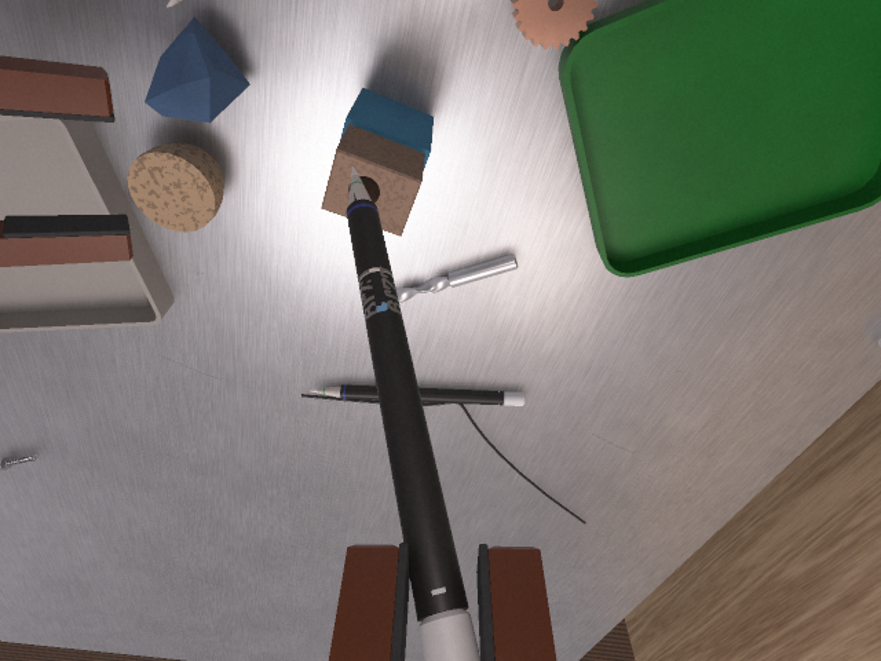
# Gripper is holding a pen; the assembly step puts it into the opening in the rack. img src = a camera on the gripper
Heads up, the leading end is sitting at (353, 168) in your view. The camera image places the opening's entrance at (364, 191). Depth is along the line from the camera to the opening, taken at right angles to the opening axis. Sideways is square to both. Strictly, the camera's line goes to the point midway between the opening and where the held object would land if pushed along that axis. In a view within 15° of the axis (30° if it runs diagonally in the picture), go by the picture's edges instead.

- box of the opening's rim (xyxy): [348, 175, 379, 206]
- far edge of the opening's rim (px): (359, 204)
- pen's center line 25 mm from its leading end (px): (363, 220)
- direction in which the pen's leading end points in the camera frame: [-0.22, -0.79, 0.57]
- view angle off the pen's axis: 36°
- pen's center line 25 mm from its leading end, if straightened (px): (340, 200)
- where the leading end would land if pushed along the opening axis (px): (357, 157)

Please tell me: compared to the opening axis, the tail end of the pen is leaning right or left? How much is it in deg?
19° right

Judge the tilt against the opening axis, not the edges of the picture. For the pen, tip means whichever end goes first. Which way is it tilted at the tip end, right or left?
left

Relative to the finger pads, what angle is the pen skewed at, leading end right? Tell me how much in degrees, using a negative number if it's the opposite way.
-13

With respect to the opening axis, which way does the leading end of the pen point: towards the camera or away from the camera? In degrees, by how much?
10° towards

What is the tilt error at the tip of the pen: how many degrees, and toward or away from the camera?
10° toward the camera

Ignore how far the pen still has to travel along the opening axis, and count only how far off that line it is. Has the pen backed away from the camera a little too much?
No
